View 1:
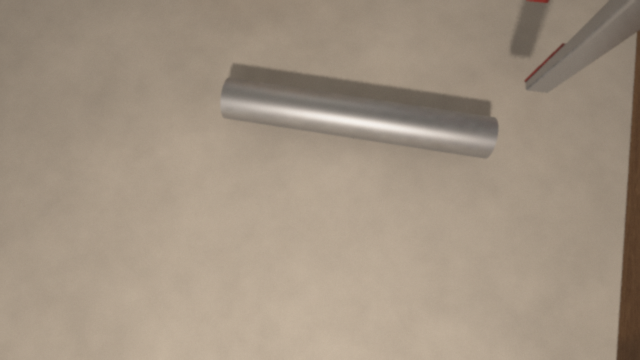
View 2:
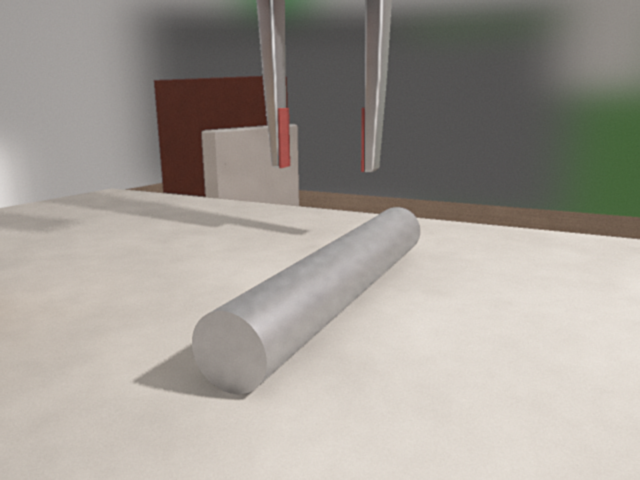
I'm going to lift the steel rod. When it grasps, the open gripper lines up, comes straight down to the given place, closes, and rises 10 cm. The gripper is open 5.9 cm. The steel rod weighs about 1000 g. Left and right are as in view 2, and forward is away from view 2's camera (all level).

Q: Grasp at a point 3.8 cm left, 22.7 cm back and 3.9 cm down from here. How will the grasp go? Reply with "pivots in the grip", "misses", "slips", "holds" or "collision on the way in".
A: misses
